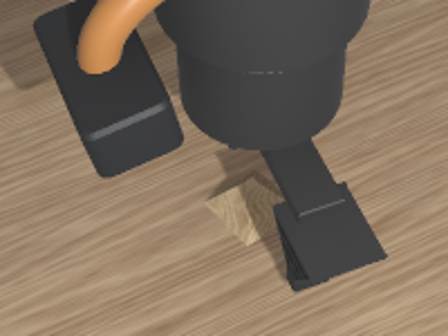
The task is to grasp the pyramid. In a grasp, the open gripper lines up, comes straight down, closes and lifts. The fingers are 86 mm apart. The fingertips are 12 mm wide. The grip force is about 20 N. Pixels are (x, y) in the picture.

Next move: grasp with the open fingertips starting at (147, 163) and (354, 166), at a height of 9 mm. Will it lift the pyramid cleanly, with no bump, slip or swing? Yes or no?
No
